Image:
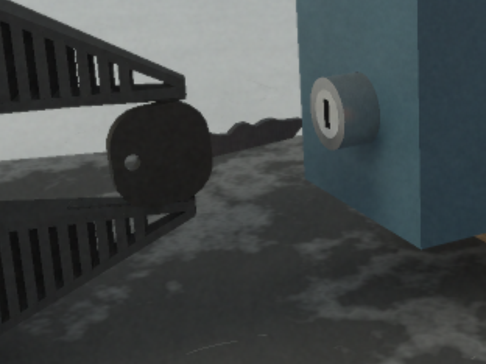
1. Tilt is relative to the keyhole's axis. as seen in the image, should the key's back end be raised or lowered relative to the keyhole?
it should be raised.
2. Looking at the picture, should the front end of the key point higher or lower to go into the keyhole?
lower
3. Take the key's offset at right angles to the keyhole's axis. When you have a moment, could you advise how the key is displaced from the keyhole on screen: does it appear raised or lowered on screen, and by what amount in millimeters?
Lowered, 1 mm
